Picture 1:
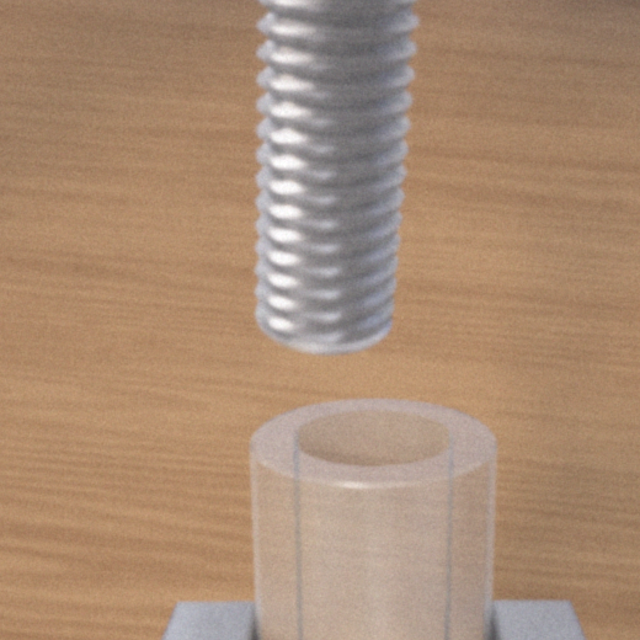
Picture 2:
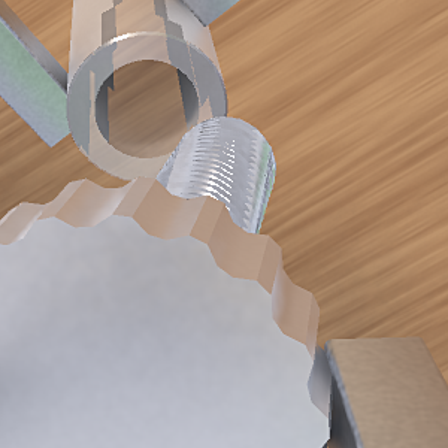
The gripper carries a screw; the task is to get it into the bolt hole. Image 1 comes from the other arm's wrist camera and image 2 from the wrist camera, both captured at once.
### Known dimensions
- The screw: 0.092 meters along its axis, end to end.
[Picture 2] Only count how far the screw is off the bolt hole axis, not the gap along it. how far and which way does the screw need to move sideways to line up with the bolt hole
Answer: 11 mm left
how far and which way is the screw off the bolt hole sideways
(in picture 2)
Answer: 11 mm right
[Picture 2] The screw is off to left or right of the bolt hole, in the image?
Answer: Right
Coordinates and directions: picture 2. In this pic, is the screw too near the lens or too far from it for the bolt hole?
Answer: Too far
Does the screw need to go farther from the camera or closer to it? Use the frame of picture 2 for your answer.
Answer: Closer to the camera, by 8 mm.
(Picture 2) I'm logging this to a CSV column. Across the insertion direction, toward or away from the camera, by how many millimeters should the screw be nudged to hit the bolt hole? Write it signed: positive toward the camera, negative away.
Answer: 8
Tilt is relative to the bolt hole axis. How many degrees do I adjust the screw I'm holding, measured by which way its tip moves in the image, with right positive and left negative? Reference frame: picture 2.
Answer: -10°
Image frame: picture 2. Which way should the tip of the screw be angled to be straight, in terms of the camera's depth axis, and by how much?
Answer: Toward the camera, 11°
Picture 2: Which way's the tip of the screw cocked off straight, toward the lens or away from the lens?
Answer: Away
